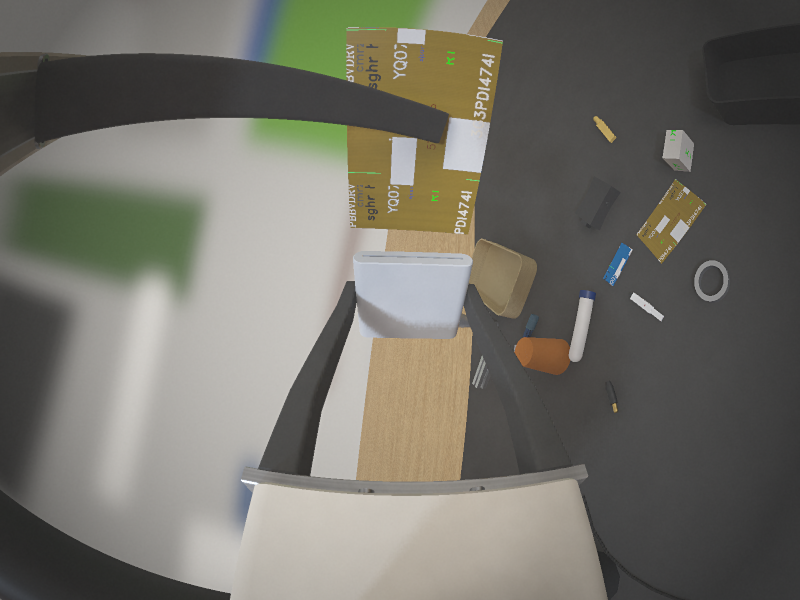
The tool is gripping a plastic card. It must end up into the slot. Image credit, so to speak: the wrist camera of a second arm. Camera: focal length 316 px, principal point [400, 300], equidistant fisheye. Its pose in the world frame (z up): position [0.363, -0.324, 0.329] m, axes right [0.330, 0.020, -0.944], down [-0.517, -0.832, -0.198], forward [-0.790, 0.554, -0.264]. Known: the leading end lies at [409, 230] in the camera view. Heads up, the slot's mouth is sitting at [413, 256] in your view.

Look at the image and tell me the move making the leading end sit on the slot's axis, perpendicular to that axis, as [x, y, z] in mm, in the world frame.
[-1.8, 13.3, -4.0]
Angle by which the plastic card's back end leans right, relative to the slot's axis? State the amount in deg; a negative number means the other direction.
+2
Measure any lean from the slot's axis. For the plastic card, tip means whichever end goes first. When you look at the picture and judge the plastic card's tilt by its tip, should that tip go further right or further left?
The tip should go further right.
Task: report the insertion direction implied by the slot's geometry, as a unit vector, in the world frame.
[-0.93, -0.22, -0.30]
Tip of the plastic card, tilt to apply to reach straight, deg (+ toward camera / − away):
2°
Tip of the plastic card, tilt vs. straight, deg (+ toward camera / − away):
-2°
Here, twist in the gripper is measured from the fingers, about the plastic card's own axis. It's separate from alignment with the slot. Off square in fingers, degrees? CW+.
+32°
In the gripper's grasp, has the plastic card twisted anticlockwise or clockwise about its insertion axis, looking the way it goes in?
Clockwise
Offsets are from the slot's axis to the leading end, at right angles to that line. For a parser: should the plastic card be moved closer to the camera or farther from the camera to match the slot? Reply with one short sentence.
It should be moved farther from the camera.
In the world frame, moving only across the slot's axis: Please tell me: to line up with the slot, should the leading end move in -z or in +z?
-z
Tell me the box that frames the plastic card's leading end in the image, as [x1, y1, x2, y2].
[353, 227, 465, 234]
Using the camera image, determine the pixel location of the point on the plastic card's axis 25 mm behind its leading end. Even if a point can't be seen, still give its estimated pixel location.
[413, 179]
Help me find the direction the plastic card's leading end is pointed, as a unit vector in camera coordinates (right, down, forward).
[-0.05, 0.70, 0.71]
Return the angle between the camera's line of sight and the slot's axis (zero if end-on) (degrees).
54
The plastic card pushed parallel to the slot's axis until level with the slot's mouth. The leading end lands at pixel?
[407, 272]
